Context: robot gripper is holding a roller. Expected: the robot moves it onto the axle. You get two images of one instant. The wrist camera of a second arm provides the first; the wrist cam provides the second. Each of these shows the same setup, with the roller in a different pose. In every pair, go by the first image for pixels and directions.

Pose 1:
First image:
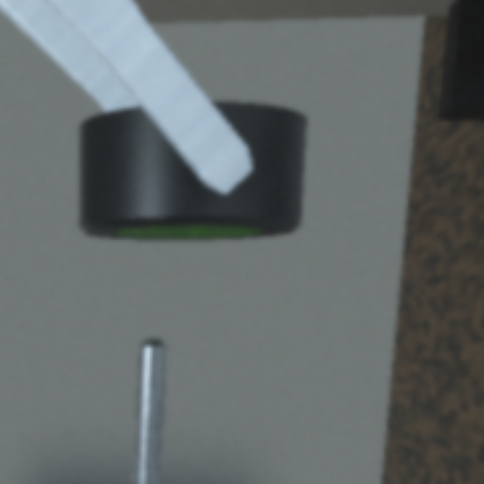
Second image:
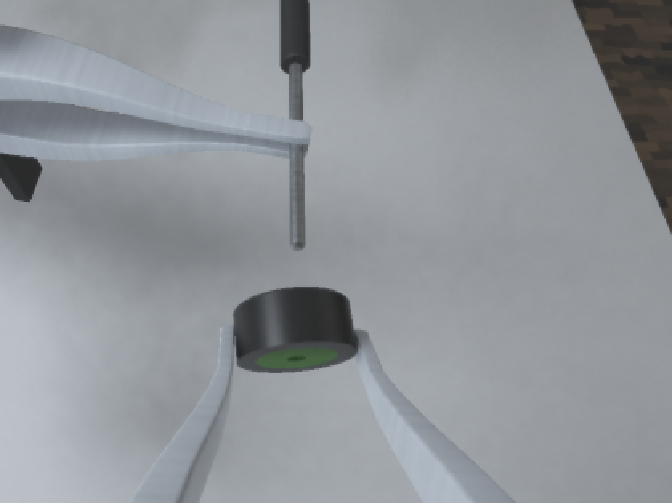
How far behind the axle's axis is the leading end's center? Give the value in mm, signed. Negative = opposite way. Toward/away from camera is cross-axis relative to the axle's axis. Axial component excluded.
-1
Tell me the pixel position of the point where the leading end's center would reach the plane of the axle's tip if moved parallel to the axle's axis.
[181, 340]

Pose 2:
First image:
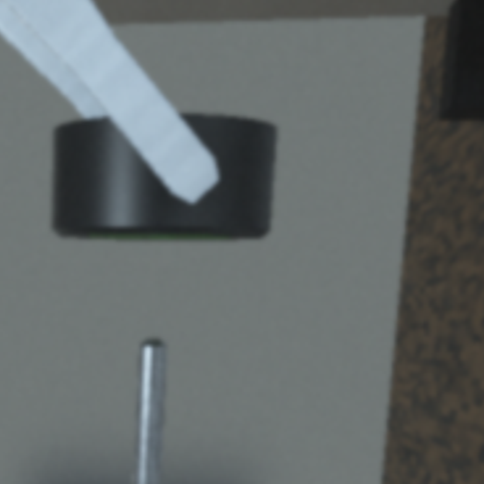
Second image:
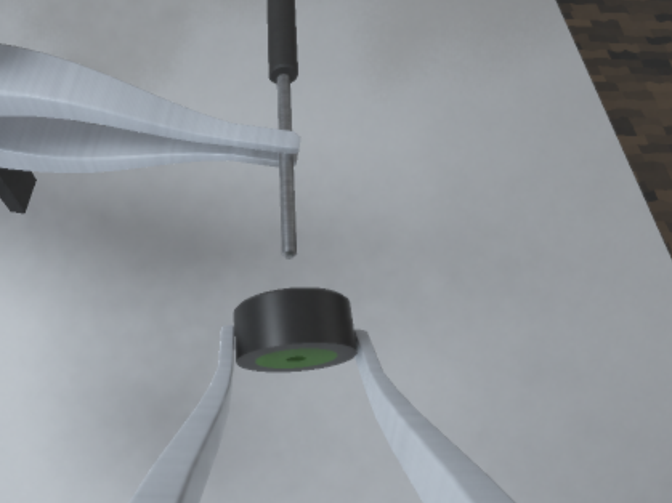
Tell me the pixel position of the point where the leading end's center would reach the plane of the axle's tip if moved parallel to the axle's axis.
[154, 338]

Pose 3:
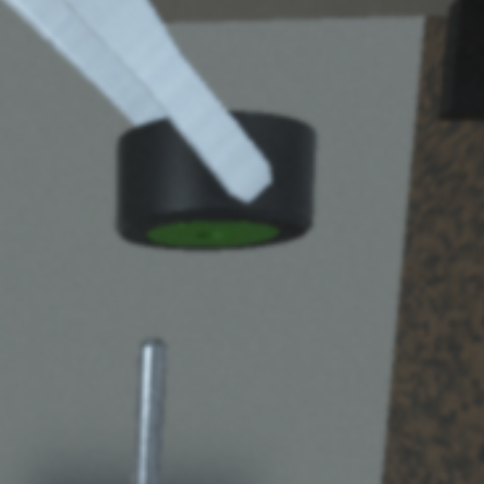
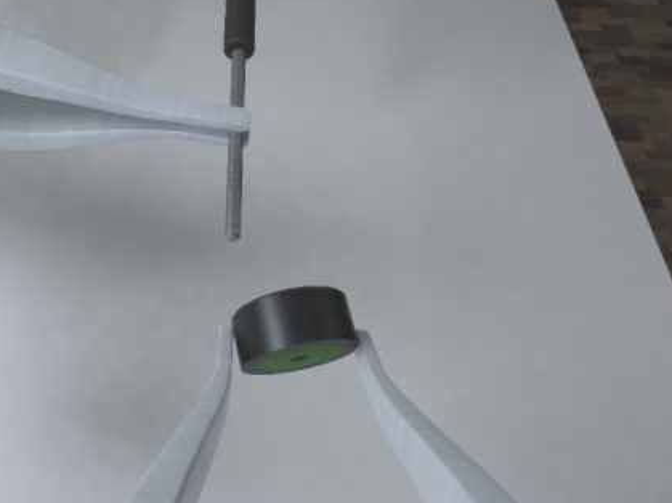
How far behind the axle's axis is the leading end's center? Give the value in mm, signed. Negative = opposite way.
14
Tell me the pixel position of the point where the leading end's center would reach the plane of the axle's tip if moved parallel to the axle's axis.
[206, 326]

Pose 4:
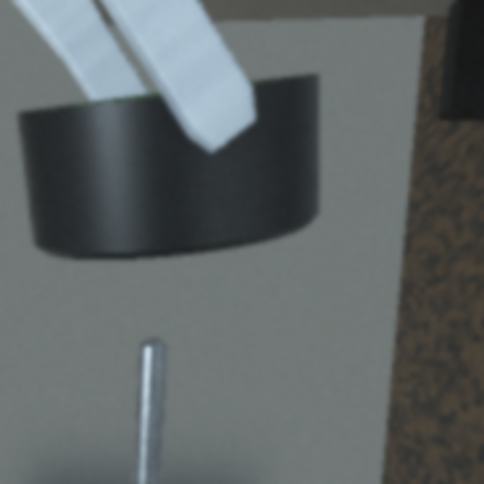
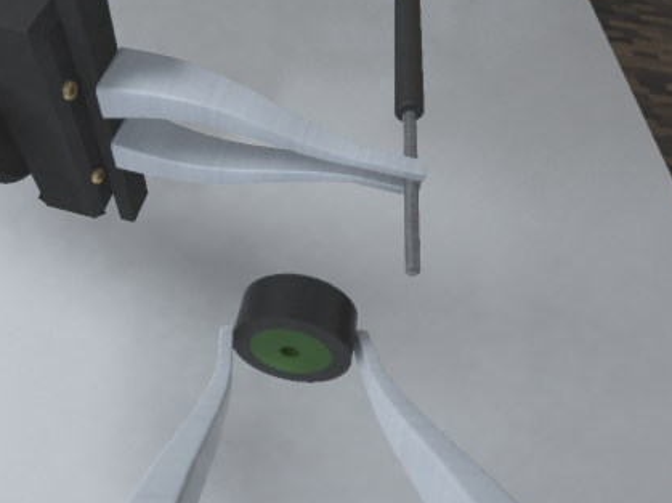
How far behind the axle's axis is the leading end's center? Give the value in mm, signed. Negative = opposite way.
-27
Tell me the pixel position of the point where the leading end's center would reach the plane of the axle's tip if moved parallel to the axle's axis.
[165, 376]

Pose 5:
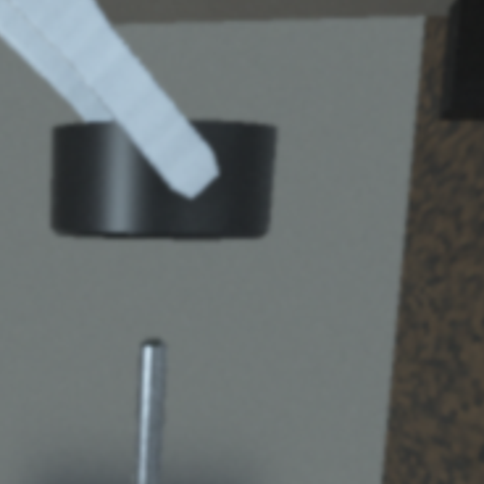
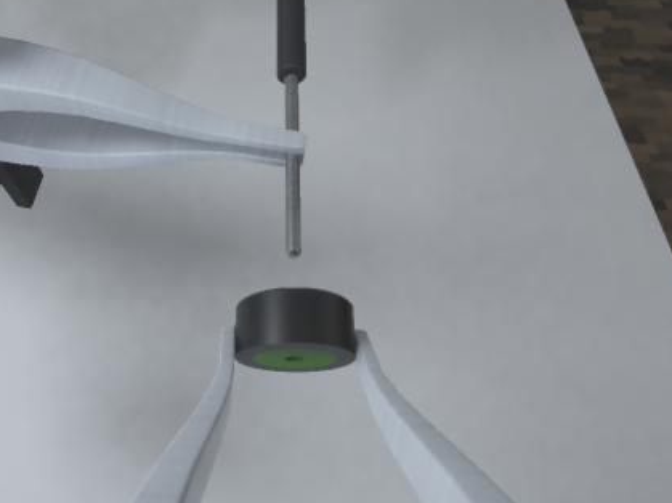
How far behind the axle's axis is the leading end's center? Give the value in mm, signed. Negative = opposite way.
0
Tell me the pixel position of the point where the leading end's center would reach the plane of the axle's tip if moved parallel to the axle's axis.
[153, 338]
